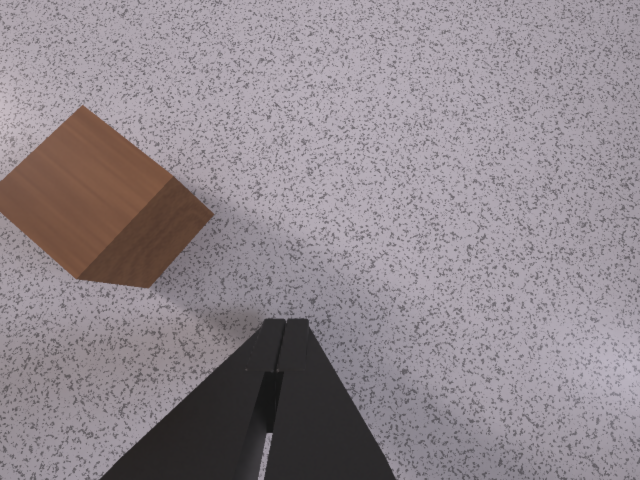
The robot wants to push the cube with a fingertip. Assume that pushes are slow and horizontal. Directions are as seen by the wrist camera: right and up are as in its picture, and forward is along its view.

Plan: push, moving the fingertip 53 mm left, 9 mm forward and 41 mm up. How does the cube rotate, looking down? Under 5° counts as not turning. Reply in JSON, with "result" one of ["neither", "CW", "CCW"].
{"result": "neither"}

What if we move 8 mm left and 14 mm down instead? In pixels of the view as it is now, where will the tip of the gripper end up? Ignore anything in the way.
(263, 384)

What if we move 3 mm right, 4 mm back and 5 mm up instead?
(295, 331)

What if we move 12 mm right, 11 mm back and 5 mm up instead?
(322, 338)

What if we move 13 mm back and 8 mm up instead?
(282, 329)
